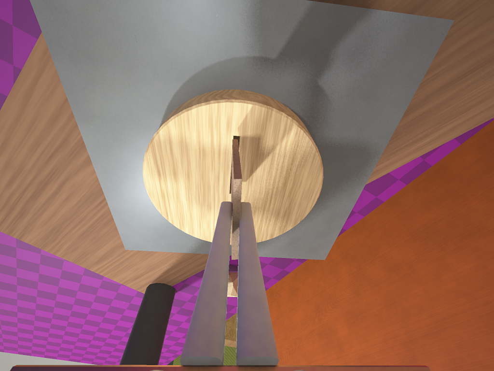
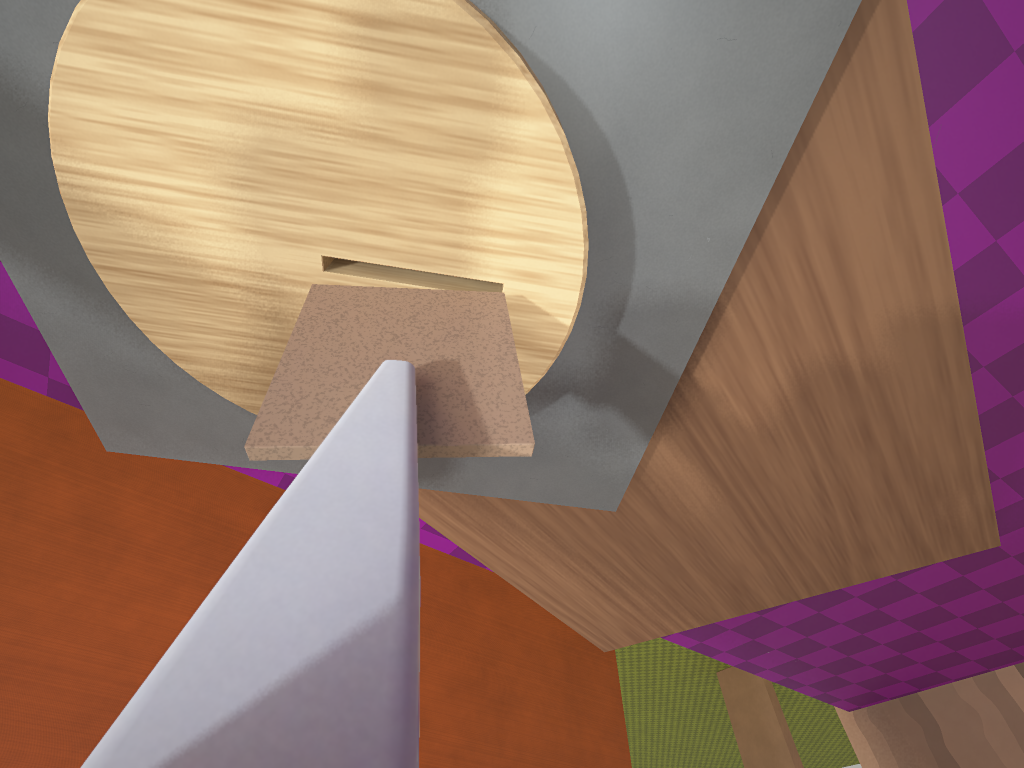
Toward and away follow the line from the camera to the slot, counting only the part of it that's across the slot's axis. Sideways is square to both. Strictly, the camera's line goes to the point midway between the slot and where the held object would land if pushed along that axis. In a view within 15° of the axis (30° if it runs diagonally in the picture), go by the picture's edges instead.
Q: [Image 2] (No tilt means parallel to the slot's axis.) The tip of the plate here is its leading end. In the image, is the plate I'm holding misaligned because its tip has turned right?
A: No

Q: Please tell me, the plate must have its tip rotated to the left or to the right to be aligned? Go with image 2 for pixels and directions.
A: To the right.

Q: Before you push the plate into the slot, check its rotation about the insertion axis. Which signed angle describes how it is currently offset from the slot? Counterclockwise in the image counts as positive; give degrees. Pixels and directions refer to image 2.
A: +2°

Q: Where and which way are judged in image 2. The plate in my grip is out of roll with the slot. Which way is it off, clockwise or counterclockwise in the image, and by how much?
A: Counterclockwise, by 2°.

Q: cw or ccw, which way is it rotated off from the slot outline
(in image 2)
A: ccw

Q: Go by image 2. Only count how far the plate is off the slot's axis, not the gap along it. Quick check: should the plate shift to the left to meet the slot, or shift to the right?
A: It should shift to the left.

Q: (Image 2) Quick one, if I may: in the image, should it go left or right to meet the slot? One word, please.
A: left
